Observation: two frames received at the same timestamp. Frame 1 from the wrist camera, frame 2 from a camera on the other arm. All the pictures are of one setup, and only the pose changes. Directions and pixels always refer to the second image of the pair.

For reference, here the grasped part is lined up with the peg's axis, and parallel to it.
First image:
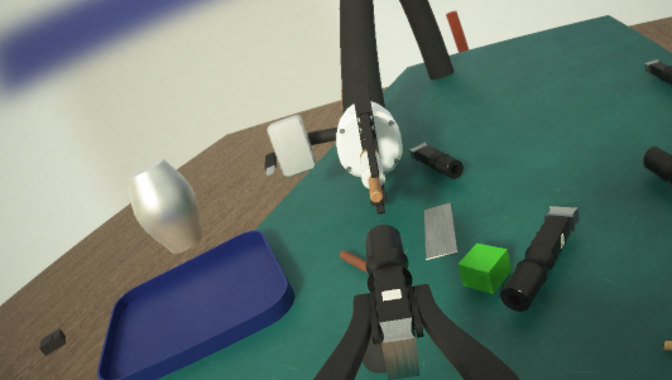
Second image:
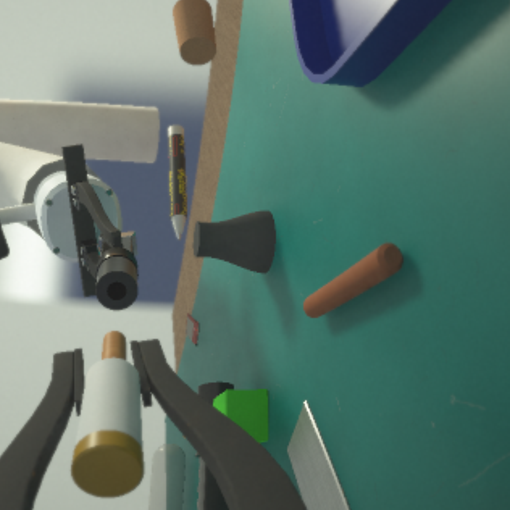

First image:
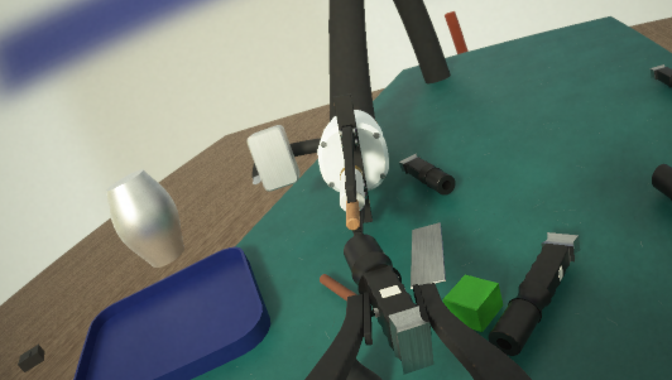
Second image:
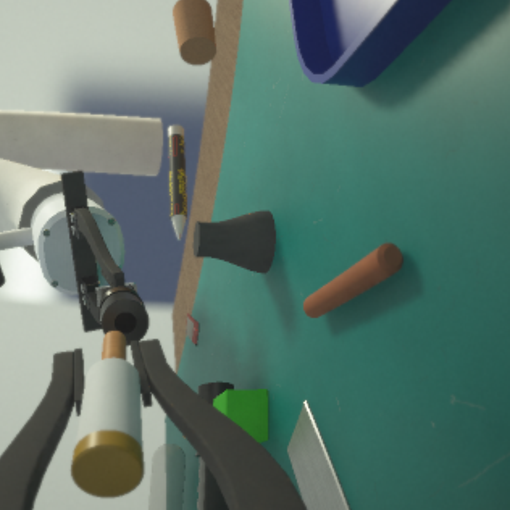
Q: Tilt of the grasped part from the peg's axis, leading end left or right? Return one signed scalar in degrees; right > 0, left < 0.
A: +3
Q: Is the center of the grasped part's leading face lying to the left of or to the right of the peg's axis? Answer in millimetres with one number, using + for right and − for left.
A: +3.6
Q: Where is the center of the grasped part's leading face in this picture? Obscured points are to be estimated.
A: (125, 322)
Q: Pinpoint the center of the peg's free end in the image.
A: (114, 339)
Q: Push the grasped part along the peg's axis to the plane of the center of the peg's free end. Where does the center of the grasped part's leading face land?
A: (125, 347)
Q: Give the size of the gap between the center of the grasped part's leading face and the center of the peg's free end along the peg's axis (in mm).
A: 20.3 mm

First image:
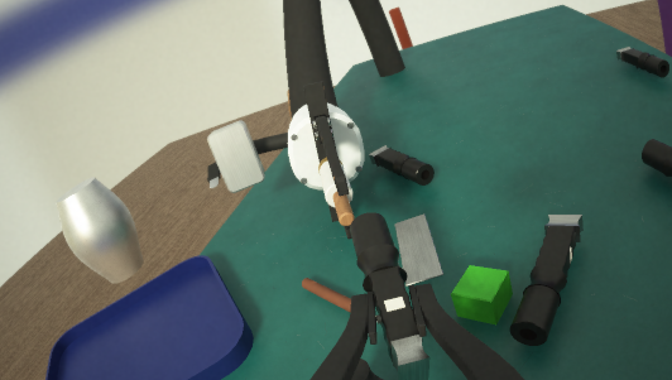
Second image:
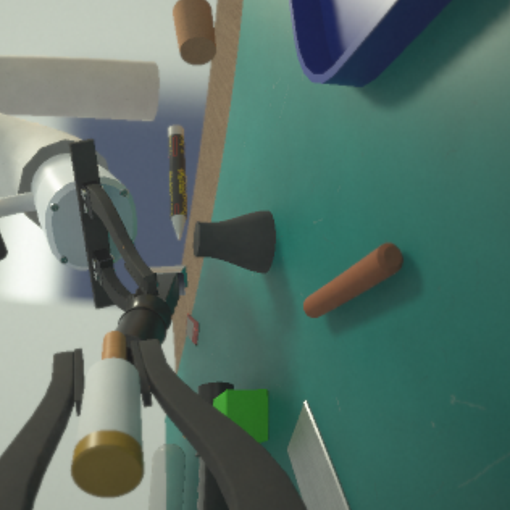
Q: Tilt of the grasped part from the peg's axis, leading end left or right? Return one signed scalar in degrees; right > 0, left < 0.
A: -14
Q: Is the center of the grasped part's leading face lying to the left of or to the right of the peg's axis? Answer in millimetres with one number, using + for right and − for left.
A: +4.7
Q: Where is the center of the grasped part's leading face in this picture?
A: (128, 357)
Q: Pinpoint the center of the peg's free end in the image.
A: (114, 339)
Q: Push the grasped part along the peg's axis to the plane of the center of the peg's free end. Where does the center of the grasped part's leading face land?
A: (128, 362)
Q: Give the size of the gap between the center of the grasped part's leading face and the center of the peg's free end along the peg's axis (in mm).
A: 3.5 mm

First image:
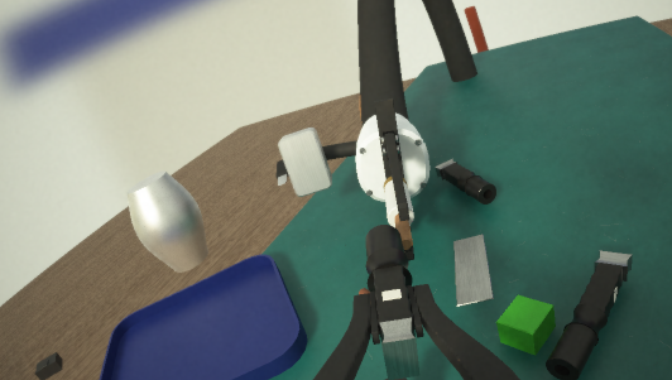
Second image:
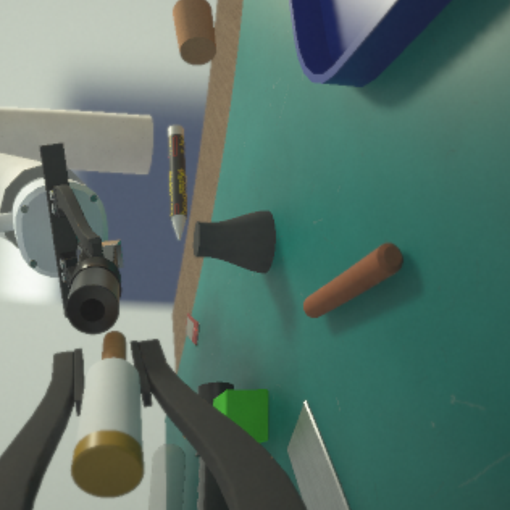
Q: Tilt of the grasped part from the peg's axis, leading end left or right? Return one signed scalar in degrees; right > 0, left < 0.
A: 0
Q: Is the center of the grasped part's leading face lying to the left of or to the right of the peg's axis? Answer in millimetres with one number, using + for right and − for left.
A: -8.1
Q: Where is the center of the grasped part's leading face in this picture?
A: (92, 310)
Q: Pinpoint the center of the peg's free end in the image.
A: (114, 339)
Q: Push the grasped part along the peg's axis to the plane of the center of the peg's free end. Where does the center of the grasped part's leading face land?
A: (92, 312)
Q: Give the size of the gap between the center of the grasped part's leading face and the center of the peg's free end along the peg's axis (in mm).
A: 2.1 mm
